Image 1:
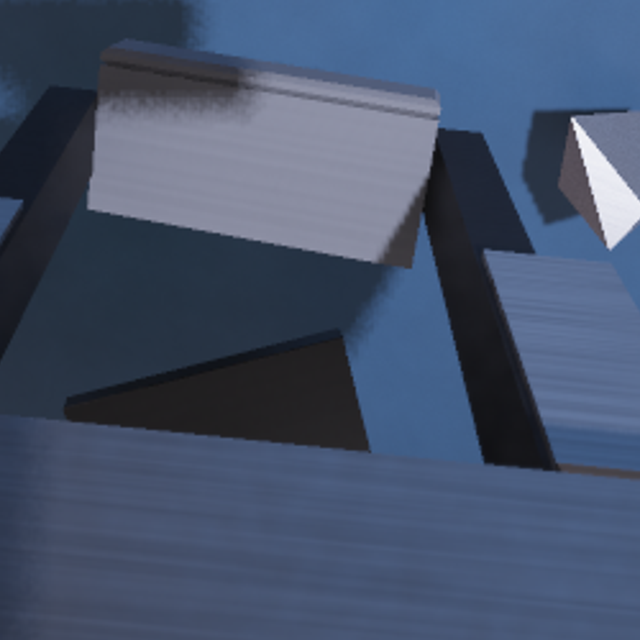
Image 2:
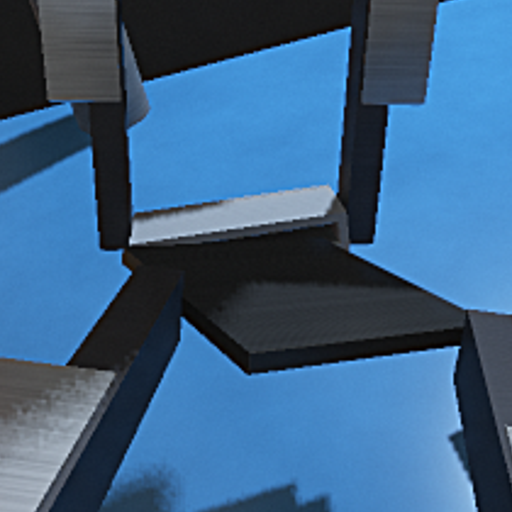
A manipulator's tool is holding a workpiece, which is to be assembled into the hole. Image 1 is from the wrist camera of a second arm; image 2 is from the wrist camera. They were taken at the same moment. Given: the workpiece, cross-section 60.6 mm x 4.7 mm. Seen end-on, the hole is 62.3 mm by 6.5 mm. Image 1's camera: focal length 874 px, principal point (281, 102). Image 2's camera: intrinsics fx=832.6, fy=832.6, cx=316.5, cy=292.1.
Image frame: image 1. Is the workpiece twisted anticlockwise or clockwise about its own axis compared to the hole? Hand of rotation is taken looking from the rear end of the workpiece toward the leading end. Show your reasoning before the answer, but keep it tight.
Across its leading end, its midline runs from (64, 402) to (341, 331)
Matched to the hole, that would run from (73, 385) to (342, 347)
So it's rolled about 13° clockwise
So: Clockwise
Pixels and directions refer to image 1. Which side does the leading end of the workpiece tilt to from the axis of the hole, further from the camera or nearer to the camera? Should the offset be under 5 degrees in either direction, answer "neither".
neither
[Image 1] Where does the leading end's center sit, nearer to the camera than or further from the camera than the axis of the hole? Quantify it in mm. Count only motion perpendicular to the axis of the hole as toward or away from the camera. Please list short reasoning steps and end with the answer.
Image 1: leading end at (203, 367), hole at (251, 227)
Image 2: leading end at (227, 249), hole at (242, 247)
Let g be the gap along the axis, d the offset away from image 1's camera, and s the offset to the right in image 1
s ≈ -6.4 mm
In image 1 it looks 30.5 mm out along the axis: 0.93 g - 0.37 d - 0.01 s = 30.5
In image 2 it looks -0.4 mm out along the axis: 0.33 g + 0.92 d + 0.21 s = -0.4
Solving: g = 29.0 mm, d = -9.4 mm
So: Nearer, 9.4 mm
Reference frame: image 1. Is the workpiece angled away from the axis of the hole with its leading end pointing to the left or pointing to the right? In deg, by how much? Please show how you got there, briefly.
Leading end at (203, 367)
10 mm back along its center line: (215, 408)
If it were straight, that would be at (198, 408)
The difference has a component of 16.7 px to the right
At about 4.65 px/mm, that's 16.7 / 4.65 = 3.6 mm
Its rear end leans asin(3.6 / 10) = 21° that way, so its leading end points to the left
So: Left, 21 degrees
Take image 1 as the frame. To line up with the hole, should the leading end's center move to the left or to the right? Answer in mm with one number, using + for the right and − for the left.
6.4
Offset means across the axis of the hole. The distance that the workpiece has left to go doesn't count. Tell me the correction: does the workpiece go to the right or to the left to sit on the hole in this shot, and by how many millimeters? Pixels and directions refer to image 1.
To the right, 6.4 millimeters
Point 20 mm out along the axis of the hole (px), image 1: (240, 311)
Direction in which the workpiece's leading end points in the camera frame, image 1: [-0.23, -0.95, -0.19]
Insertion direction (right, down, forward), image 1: [0.13, -0.96, -0.24]
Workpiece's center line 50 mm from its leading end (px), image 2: (316, 306)
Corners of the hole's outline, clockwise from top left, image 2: (142, 253), (337, 223), (338, 242), (146, 272)
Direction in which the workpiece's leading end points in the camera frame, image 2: [-0.50, -0.31, 0.81]
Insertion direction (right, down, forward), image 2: [-0.16, -0.38, 0.91]
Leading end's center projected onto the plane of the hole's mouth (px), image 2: (222, 219)
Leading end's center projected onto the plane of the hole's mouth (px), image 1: (219, 240)
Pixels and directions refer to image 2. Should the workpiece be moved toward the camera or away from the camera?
away from the camera
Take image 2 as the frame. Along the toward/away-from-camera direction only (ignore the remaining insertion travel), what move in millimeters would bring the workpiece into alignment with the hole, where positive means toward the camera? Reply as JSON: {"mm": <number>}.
{"mm": -10.5}
